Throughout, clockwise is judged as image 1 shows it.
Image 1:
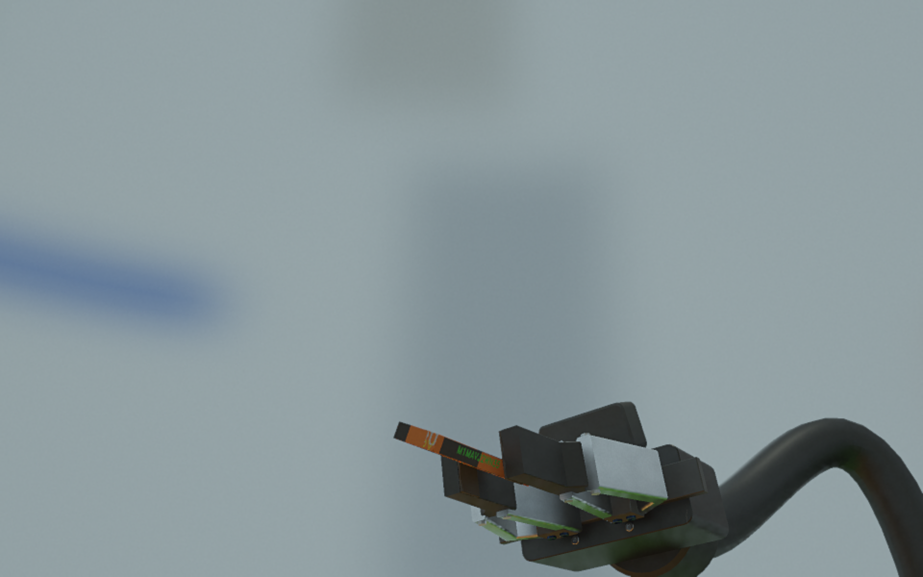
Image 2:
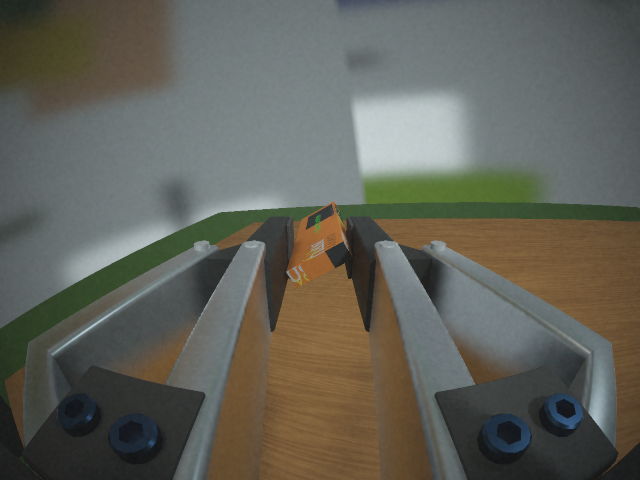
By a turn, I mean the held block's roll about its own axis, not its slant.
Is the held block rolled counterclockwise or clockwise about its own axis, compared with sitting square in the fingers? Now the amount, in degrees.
Clockwise, 30.1°
